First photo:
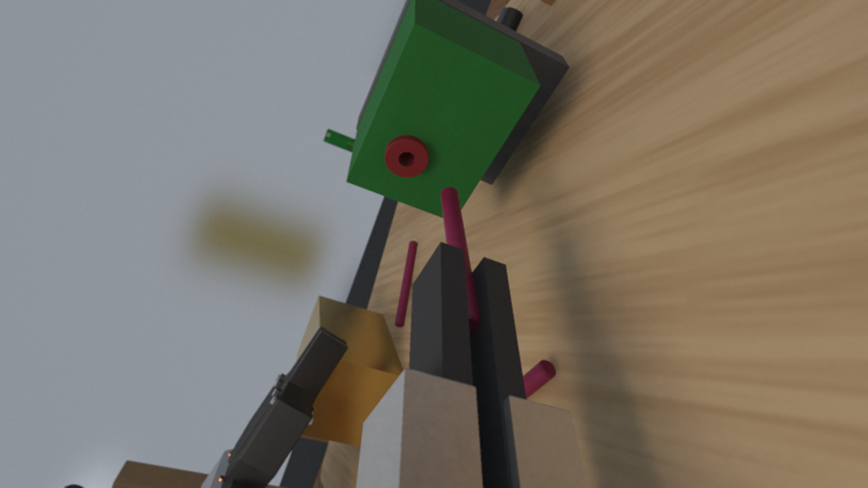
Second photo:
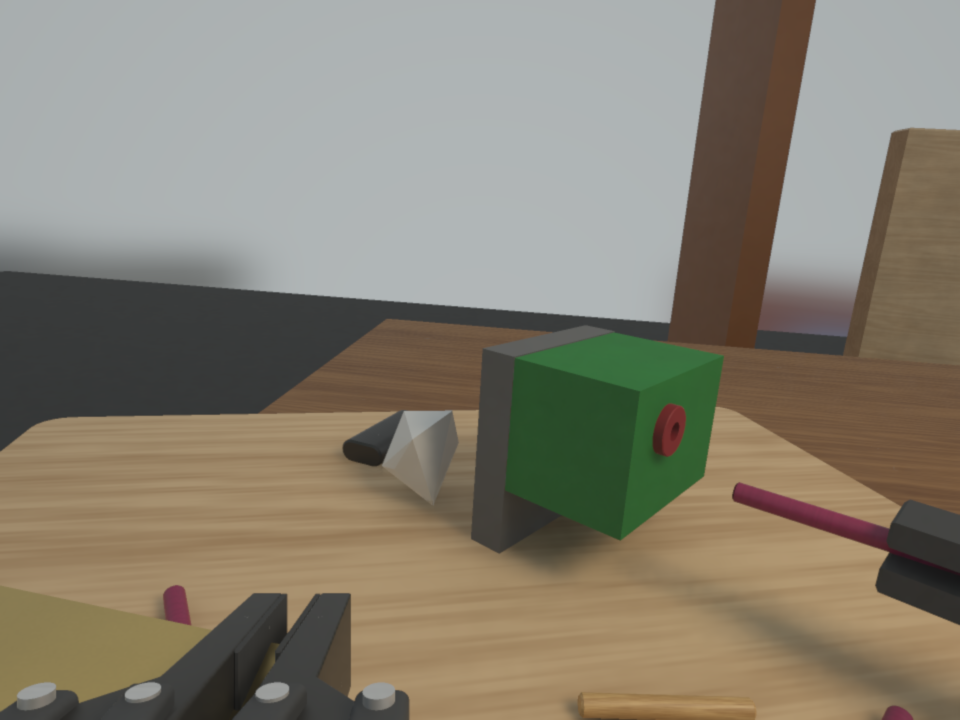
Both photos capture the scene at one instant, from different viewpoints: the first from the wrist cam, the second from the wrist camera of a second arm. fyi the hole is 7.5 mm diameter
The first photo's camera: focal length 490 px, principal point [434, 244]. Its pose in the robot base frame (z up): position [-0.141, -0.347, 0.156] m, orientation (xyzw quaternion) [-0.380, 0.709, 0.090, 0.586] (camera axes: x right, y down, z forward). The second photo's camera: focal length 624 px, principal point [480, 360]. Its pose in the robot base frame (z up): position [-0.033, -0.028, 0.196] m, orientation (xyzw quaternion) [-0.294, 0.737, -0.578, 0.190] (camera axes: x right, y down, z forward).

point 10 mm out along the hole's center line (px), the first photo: [406, 171]
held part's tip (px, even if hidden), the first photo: [449, 193]
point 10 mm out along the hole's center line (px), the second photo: [701, 439]
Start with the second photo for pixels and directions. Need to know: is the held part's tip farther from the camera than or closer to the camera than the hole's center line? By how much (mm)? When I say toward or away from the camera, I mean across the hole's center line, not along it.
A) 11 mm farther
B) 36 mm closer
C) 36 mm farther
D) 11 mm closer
A
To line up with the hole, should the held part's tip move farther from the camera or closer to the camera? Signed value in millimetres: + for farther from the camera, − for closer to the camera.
-11
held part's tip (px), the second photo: [734, 491]
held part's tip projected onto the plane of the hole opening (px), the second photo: [674, 470]
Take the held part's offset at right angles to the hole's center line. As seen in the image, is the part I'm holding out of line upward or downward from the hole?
downward
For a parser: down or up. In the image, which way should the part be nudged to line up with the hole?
up
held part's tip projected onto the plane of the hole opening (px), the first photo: [446, 164]
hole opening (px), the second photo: [674, 431]
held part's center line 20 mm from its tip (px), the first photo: [453, 220]
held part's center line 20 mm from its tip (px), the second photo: [794, 510]
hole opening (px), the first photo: [406, 159]
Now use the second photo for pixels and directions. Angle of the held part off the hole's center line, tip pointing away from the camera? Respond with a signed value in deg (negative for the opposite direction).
-3
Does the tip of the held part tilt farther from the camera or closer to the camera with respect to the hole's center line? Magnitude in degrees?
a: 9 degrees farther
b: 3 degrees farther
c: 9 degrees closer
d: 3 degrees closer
d
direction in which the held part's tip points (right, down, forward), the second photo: [-0.79, -0.21, 0.57]
